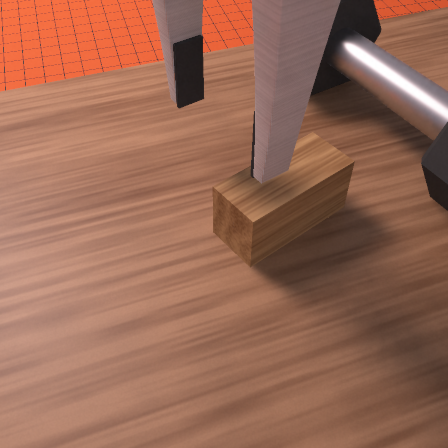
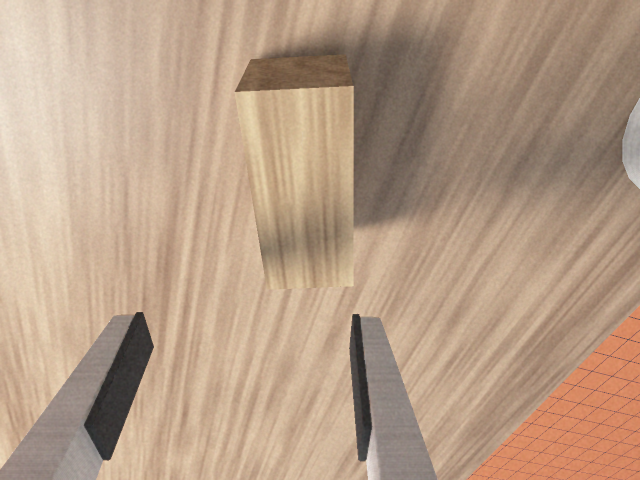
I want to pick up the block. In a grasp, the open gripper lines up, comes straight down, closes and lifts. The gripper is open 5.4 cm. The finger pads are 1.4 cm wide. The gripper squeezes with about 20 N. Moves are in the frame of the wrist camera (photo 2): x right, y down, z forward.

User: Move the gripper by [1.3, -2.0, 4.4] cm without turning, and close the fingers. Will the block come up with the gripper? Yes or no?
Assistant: Yes

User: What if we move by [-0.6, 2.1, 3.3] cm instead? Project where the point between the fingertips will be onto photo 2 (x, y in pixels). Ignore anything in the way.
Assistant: [248, 369]

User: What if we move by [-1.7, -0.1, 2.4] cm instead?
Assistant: [211, 311]

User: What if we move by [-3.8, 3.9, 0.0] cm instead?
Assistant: [108, 474]

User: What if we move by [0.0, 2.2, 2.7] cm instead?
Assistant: [263, 378]
